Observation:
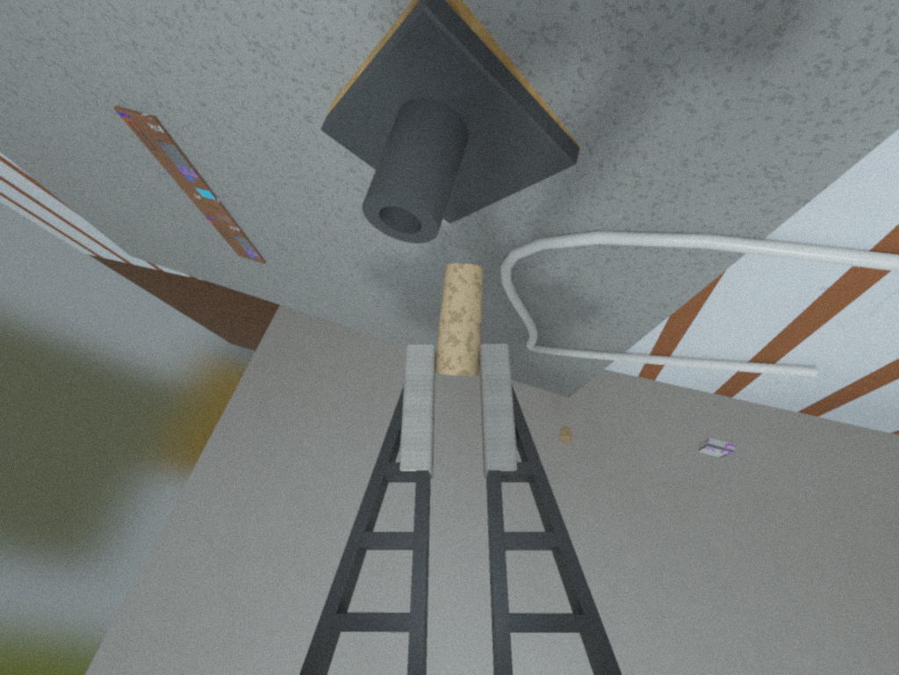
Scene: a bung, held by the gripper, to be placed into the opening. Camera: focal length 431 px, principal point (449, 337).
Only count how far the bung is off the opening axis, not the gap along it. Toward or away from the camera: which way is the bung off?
Away from the camera
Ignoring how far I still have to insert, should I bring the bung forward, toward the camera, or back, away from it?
I should bring it forward.
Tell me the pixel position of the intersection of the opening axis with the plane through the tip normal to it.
(394, 238)
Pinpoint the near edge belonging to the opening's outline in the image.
(402, 208)
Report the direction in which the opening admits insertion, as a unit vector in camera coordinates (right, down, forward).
[0.26, -0.92, 0.31]
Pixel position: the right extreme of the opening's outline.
(421, 227)
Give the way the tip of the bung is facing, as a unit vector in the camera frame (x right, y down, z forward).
[0.08, -1.00, 0.00]
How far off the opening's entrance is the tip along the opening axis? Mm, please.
6.2 mm
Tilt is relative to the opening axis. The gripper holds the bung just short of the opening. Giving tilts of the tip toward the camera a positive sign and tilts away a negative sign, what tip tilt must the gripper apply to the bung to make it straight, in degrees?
-17°
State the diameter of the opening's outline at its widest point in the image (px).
45 px
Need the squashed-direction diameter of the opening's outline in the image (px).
23 px
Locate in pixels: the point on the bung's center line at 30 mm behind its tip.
(457, 365)
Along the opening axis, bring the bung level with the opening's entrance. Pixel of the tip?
(469, 249)
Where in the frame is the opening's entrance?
(400, 220)
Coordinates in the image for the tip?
(464, 266)
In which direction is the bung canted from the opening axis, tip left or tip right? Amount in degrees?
left, 13°
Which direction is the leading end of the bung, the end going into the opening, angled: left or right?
left
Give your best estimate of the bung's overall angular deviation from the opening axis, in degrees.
21°
